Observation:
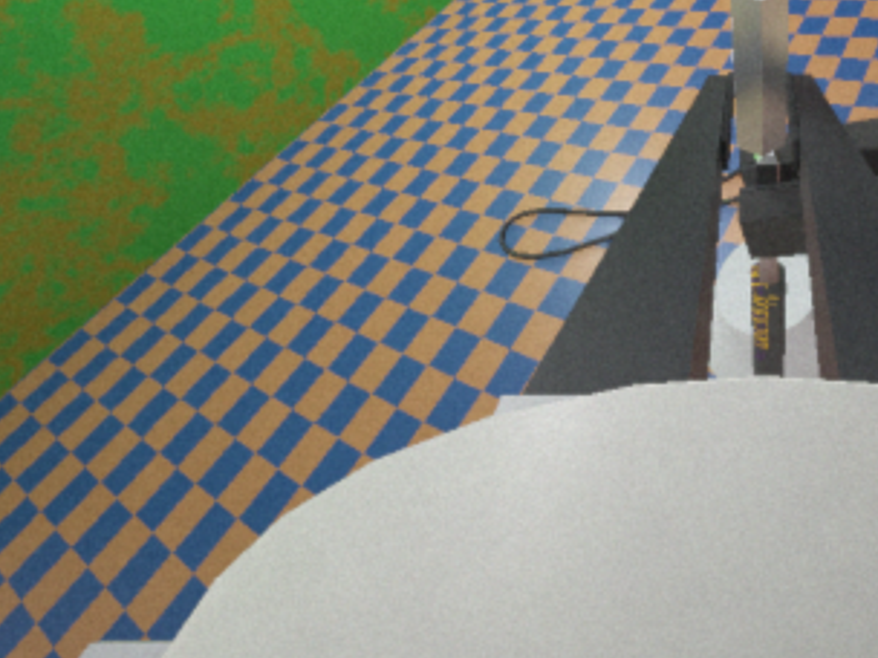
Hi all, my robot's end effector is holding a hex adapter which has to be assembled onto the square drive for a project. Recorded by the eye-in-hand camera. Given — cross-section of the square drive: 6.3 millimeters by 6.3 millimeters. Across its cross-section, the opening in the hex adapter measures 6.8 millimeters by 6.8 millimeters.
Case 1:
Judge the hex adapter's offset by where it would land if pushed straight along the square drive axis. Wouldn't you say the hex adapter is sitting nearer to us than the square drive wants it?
Yes
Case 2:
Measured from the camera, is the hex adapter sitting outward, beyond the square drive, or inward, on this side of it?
Inward
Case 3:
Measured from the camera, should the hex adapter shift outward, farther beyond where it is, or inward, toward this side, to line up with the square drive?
Outward
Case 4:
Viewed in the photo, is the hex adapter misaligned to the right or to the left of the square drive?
Left
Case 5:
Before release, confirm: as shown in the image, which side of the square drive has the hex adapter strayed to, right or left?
Left
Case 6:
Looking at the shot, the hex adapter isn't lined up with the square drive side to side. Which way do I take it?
Right
